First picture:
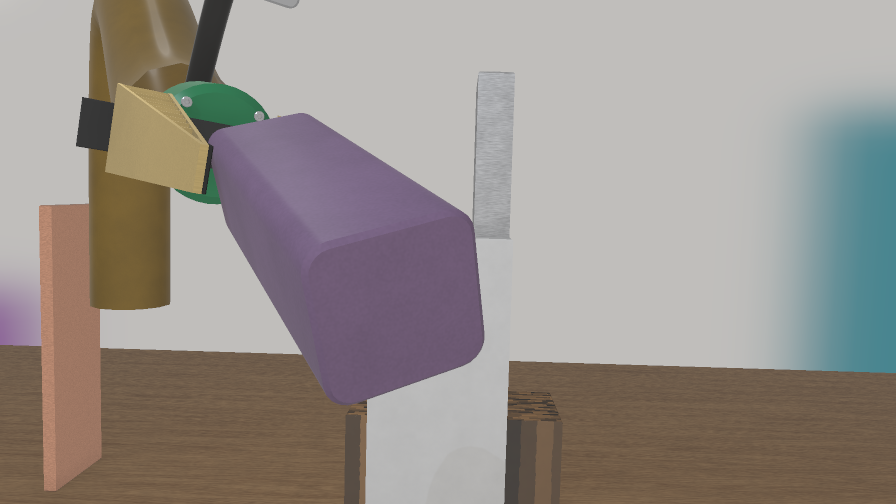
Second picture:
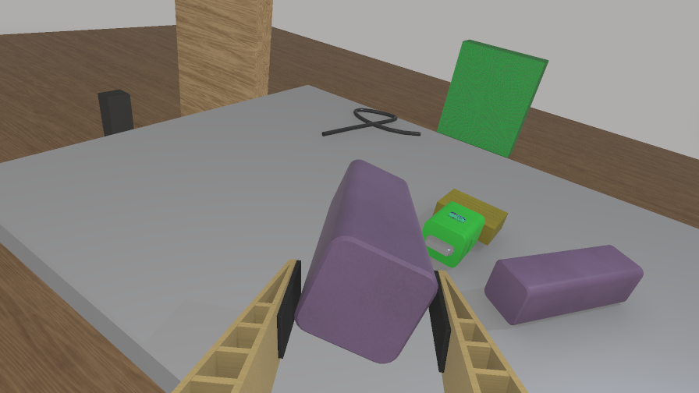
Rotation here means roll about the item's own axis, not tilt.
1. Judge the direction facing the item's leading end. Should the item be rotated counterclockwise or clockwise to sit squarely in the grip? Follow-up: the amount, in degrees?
clockwise, 23 degrees
